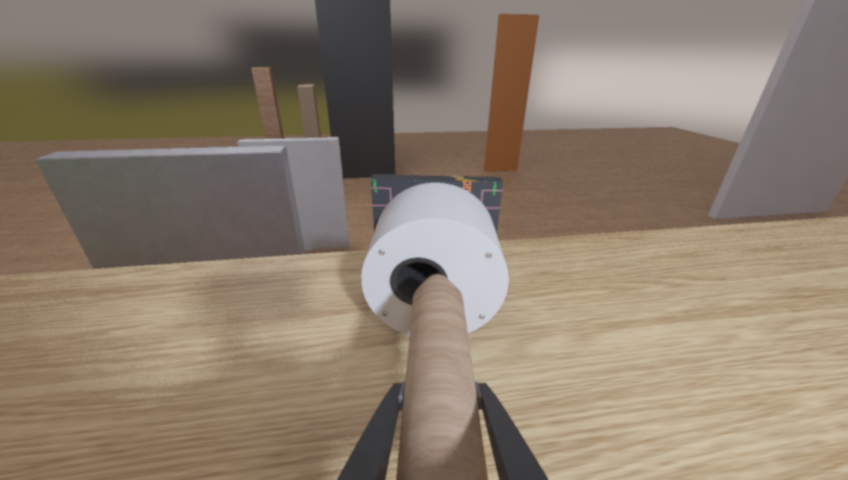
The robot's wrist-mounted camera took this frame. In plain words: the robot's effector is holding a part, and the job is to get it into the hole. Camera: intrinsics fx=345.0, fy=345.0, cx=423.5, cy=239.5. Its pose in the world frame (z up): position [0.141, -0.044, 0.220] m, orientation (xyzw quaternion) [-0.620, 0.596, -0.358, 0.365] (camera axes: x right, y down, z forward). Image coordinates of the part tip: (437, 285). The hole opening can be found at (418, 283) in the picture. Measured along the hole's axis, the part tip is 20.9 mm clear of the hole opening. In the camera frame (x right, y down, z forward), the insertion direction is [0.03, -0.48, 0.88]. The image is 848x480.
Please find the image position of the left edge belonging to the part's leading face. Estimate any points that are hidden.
(424, 285)
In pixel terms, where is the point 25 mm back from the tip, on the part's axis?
(438, 307)
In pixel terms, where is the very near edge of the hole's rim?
(419, 263)
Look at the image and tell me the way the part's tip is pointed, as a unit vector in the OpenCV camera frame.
[0.02, -0.41, 0.91]
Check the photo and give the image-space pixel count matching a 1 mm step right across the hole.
1.3
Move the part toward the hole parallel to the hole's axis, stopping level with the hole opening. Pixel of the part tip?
(437, 269)
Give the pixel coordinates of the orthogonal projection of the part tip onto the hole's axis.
(417, 300)
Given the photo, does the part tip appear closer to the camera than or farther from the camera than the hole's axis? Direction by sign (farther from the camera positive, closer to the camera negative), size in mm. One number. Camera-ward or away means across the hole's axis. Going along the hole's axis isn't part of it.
-13
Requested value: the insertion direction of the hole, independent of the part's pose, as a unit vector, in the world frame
[1.00, 0.00, 0.00]
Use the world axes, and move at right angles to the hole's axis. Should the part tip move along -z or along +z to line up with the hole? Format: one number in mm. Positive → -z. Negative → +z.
13
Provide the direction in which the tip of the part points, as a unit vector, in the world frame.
[1.00, 0.01, -0.08]
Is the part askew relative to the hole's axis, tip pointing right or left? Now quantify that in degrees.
0.4° left
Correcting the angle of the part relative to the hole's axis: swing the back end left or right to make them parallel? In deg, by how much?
0.4° left
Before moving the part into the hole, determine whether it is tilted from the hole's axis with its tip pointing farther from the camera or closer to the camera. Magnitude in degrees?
4.4° farther
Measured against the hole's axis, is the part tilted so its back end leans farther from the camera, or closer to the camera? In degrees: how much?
4.4° closer
